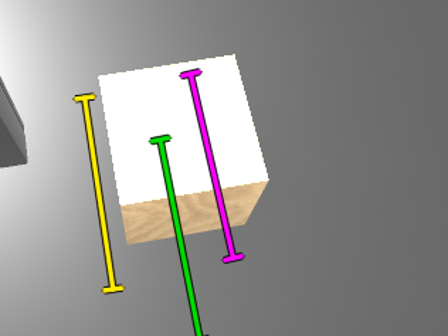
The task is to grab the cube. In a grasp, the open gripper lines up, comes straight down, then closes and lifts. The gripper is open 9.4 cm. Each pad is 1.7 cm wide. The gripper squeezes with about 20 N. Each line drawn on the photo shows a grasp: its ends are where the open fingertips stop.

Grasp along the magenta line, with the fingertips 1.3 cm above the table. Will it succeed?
Yes
